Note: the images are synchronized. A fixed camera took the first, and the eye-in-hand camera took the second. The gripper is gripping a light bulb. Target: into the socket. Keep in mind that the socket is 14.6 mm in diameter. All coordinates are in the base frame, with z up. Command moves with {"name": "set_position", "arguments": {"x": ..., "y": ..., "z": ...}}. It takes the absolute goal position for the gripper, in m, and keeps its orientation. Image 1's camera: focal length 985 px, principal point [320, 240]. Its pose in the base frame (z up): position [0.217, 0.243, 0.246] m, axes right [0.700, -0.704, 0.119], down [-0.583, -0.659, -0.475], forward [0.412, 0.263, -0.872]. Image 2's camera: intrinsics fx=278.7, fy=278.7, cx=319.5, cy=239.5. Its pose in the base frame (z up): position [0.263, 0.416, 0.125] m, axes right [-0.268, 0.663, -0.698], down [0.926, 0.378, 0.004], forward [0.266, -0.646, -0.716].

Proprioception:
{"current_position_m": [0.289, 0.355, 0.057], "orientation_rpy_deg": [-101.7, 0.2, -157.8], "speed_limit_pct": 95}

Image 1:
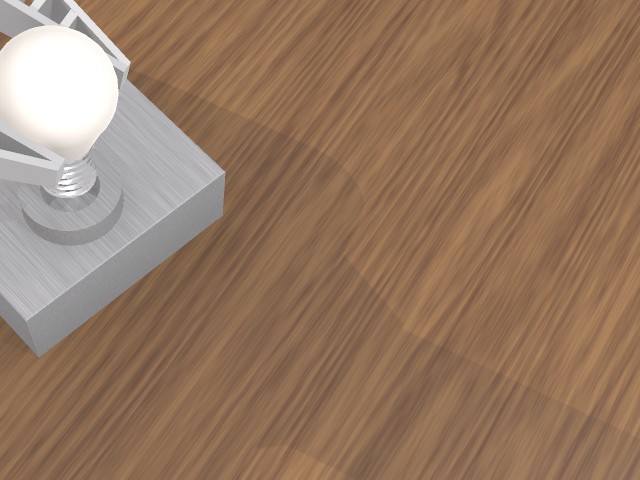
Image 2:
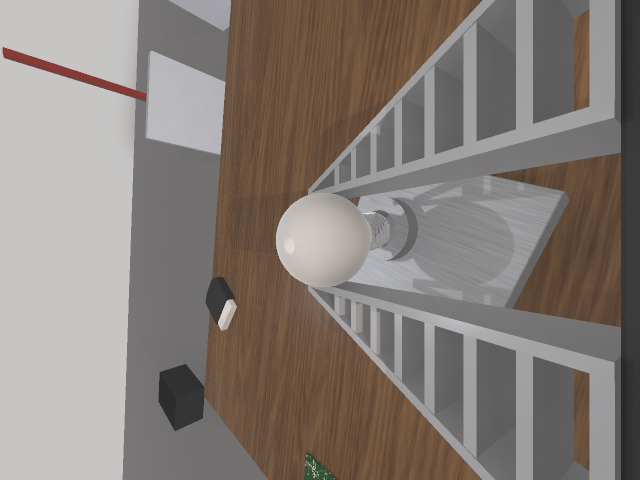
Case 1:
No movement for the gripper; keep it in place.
{"name": "set_position", "arguments": {"x": 0.289, "y": 0.355, "z": 0.057}}
